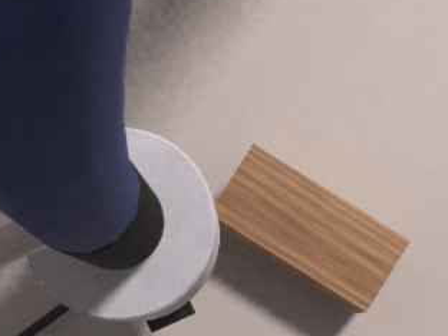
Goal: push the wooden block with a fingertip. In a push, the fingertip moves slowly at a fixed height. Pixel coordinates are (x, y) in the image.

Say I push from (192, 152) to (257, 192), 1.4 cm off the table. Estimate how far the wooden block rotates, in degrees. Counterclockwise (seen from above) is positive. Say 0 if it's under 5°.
0
